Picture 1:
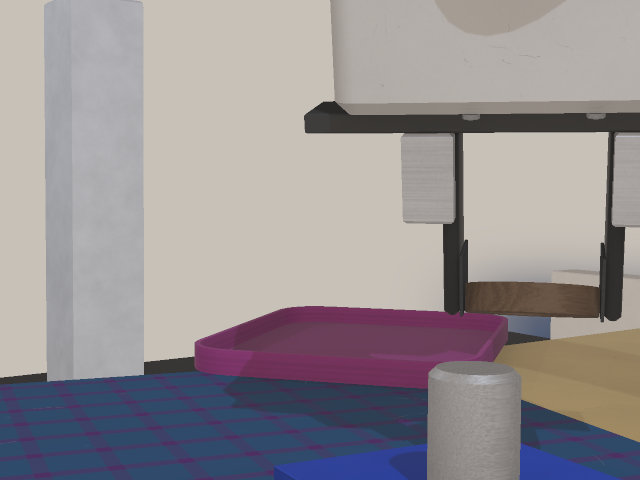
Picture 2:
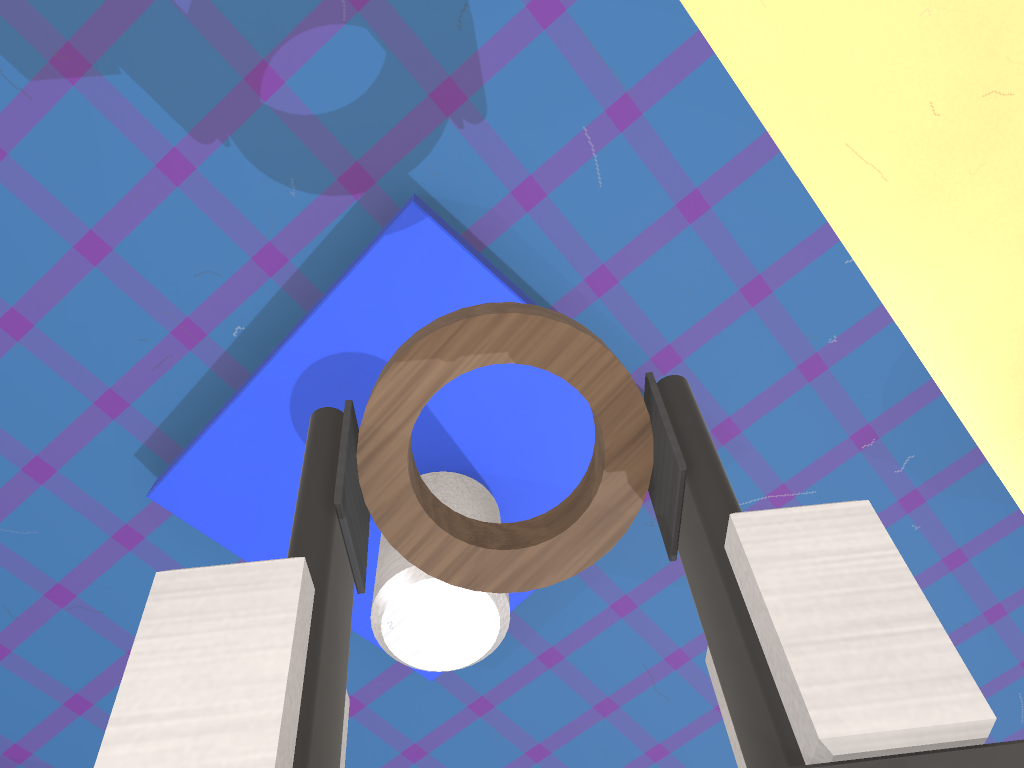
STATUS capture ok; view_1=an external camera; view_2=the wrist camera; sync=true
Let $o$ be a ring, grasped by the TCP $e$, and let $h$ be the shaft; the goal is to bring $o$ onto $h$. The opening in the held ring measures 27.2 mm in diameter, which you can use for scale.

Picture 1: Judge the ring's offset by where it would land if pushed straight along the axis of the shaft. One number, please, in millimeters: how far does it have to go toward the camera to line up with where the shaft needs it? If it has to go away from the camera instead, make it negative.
+40.7 mm
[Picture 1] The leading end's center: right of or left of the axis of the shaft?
Right
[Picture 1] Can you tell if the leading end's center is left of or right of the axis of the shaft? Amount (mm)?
15.8 mm right
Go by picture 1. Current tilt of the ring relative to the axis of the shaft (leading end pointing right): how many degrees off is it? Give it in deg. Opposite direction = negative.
-1
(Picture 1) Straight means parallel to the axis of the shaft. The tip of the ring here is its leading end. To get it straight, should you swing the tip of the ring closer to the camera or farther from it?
farther
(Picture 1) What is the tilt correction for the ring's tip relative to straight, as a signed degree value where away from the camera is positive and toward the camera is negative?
+9°
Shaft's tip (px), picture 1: (474, 367)
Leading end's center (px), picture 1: (531, 314)
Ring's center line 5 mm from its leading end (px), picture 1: (531, 298)
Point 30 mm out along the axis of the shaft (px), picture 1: (476, 257)
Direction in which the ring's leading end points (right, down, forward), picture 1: [-0.05, 0.99, -0.09]
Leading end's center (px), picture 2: (503, 438)
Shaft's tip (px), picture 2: (440, 625)
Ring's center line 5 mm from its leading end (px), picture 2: (505, 450)
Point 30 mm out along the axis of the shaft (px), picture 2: (439, 764)
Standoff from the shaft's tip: 9.7 mm
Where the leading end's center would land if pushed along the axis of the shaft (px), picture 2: (500, 410)
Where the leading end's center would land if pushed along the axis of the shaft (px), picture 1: (530, 345)
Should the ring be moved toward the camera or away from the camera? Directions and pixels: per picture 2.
away from the camera
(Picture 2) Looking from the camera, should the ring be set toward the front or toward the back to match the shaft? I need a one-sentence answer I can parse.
It should be set toward the back.
